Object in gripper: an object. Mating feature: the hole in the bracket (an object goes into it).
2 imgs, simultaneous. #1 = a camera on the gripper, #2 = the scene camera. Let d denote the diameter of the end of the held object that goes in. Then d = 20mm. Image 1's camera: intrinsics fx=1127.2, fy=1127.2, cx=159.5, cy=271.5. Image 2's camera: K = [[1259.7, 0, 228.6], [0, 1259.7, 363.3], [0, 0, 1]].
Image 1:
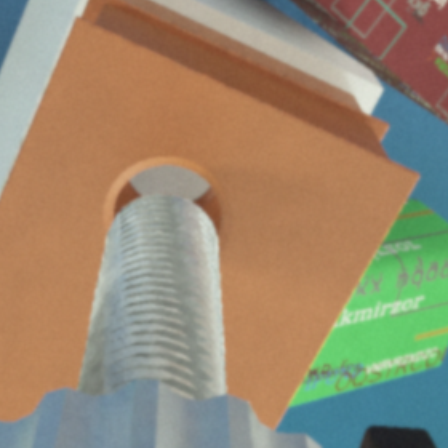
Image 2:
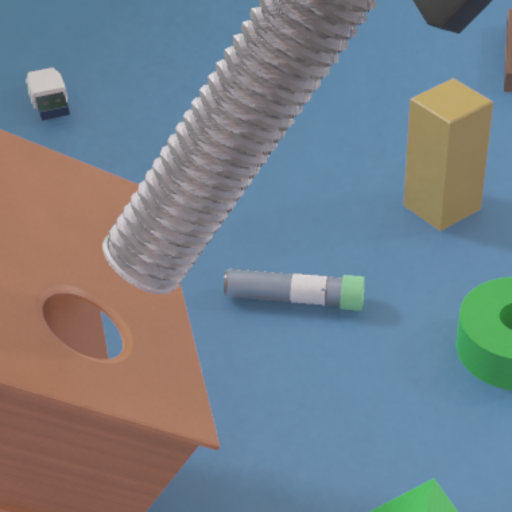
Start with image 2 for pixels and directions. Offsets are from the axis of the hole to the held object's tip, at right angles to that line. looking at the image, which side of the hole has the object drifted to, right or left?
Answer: right
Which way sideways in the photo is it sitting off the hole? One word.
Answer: right
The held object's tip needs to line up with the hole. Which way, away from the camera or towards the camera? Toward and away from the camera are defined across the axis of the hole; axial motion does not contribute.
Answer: away
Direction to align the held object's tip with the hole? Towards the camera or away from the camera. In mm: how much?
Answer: away, 1.6 mm
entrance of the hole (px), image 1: (167, 218)
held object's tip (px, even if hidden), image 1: (161, 243)
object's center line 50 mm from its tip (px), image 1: (153, 373)
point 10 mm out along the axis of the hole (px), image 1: (165, 236)
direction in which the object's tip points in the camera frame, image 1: [0.02, -0.38, 0.92]
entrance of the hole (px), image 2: (85, 323)
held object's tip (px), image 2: (139, 265)
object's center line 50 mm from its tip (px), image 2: (259, 87)
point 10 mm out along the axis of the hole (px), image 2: (106, 292)
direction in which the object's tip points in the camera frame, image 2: [-0.52, 0.67, 0.52]
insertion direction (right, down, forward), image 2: [-0.53, 0.67, 0.52]
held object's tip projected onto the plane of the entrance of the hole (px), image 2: (93, 332)
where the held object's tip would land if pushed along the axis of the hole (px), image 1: (165, 203)
